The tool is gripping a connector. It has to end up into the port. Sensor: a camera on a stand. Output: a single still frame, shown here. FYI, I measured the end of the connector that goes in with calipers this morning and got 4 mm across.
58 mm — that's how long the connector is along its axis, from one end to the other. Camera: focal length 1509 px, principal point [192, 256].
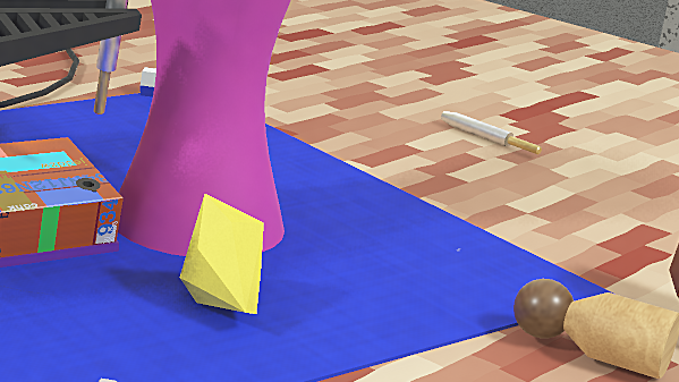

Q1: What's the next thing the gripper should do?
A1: It's lined up and straight, so guide it straight in.

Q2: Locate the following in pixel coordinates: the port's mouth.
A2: [88, 184]

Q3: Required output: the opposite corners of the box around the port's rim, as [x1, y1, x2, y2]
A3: [82, 181, 94, 187]

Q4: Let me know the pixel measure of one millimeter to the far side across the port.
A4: 1.3

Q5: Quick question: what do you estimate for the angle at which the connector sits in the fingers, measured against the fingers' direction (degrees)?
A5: 91°

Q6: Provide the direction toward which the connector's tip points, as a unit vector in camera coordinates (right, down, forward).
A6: [-0.18, 0.85, 0.50]

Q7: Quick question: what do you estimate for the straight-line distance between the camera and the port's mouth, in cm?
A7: 56.1 cm

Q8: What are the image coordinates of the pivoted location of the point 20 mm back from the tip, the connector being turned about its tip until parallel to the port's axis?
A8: [106, 62]

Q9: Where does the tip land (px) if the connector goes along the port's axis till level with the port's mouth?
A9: [88, 184]
